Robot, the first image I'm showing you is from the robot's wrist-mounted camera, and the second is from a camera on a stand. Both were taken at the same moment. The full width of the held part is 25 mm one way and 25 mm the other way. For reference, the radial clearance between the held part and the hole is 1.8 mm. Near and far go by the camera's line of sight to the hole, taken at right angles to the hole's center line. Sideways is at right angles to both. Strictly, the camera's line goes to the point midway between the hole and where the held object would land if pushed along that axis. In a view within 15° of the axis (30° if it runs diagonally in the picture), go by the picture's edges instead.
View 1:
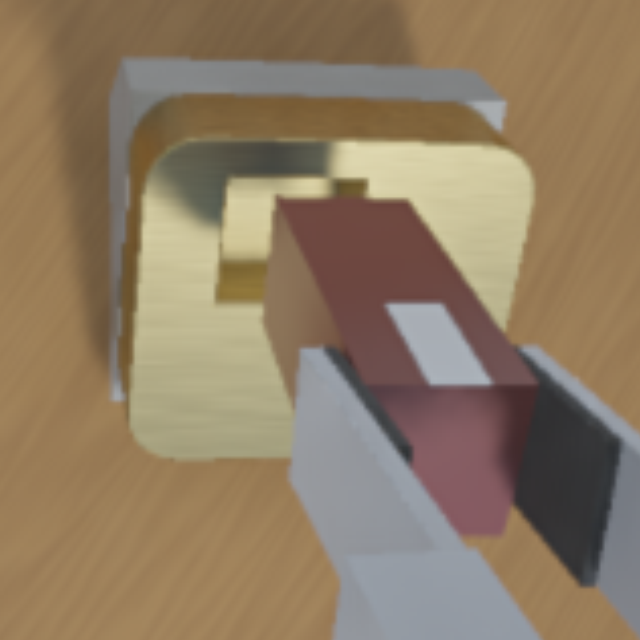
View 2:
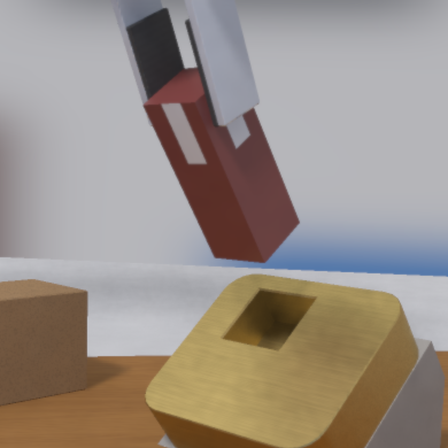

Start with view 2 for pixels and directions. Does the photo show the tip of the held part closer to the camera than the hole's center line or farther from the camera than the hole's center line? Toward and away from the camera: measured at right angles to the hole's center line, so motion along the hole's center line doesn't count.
Farther
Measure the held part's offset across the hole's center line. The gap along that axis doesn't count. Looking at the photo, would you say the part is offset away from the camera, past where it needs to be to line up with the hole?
Yes
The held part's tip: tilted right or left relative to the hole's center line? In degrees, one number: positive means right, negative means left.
-2
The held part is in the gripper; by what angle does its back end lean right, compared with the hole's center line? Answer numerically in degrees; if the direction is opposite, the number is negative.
+2
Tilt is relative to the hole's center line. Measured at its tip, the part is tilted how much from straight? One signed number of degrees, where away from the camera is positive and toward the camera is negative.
-3°
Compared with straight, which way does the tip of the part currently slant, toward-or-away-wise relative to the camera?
Toward the camera
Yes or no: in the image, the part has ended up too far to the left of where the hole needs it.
No
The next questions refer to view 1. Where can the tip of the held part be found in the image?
x=334, y=261
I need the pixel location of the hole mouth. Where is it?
x=290, y=243
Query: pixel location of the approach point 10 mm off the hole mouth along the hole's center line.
x=300, y=265
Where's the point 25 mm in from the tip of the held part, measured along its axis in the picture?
x=366, y=322
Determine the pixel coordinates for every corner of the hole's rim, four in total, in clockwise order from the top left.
x=229, y=178, x=366, y=181, x=347, y=303, x=216, y=303
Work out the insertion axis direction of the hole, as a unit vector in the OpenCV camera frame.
[0.00, -0.48, 0.88]
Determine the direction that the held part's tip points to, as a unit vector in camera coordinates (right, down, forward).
[0.02, -0.42, 0.90]
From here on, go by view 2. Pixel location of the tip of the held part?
x=257, y=240
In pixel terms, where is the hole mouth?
x=268, y=317
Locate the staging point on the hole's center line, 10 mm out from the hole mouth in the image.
x=259, y=299
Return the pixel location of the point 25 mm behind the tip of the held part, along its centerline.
x=233, y=186
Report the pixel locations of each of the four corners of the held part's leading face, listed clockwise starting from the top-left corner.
x=249, y=219, x=300, y=222, x=265, y=263, x=214, y=258
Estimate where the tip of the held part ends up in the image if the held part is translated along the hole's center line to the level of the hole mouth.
x=284, y=297
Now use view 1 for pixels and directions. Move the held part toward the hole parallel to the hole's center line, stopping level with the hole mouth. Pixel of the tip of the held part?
x=299, y=190
